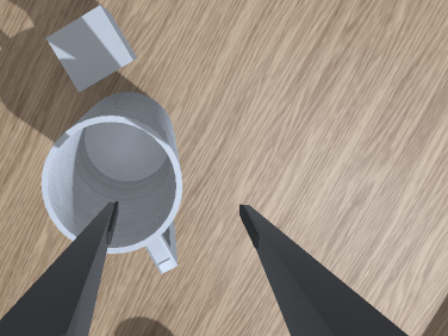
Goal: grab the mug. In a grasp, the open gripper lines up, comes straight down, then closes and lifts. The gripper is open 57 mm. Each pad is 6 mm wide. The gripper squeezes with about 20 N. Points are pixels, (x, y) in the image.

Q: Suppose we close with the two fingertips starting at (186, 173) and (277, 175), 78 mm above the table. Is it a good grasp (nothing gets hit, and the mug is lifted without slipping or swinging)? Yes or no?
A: No
